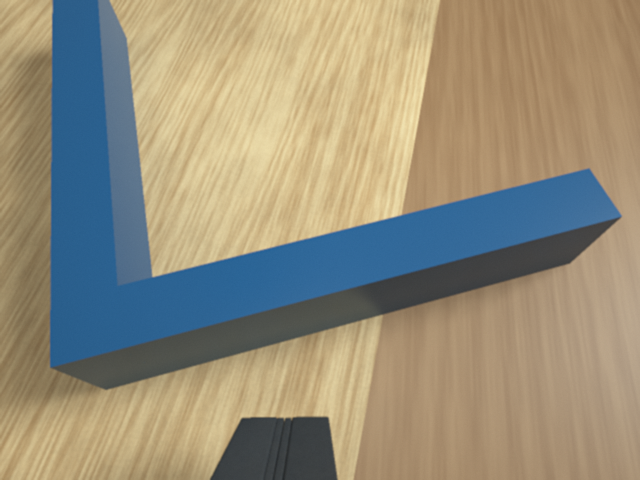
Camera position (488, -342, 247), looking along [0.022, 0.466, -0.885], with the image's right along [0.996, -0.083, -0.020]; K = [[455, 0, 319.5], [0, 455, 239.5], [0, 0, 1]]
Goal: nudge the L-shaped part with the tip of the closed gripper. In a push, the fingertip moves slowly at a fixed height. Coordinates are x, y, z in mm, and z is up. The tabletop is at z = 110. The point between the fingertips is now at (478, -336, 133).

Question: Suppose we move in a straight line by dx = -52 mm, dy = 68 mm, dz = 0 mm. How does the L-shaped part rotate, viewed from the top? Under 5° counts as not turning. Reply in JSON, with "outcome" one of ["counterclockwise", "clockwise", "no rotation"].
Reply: {"outcome": "clockwise"}
